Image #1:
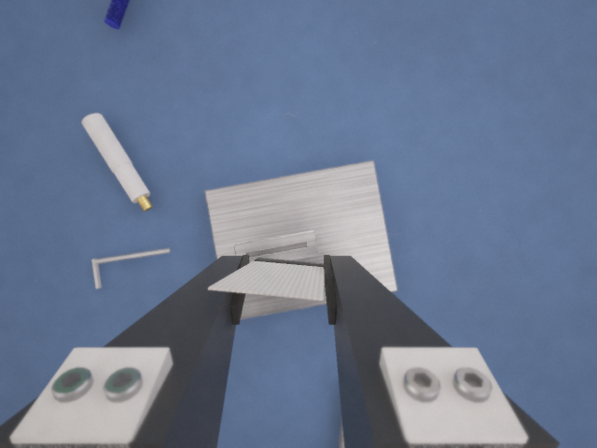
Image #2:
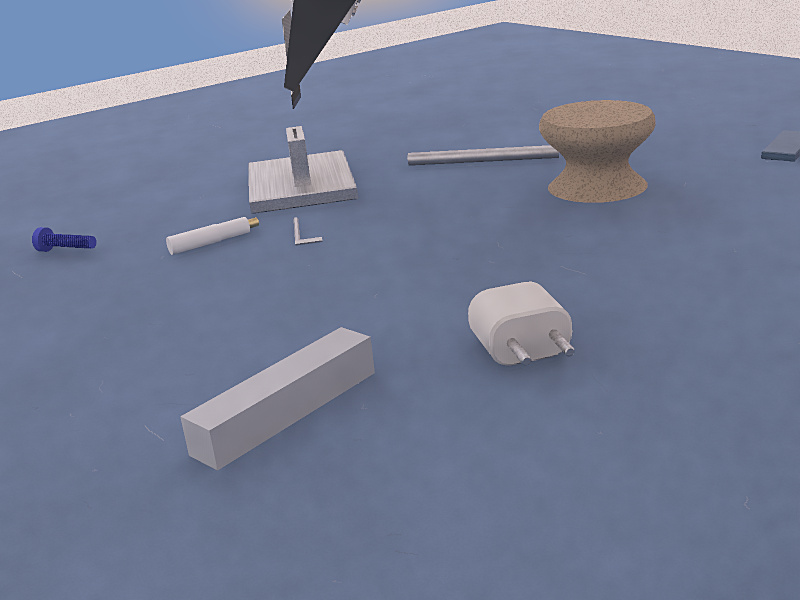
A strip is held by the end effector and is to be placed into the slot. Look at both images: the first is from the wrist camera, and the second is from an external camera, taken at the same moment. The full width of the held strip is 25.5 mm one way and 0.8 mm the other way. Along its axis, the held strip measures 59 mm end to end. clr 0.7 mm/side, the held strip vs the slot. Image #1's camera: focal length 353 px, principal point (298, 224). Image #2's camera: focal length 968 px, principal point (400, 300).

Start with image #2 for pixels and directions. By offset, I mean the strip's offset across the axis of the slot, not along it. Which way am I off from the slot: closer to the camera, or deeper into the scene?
Deeper into the scene.

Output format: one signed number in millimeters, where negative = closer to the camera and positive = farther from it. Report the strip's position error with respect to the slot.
6

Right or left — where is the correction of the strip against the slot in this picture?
Left

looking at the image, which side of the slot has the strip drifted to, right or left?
right

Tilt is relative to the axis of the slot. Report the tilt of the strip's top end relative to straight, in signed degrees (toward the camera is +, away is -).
+4.6°
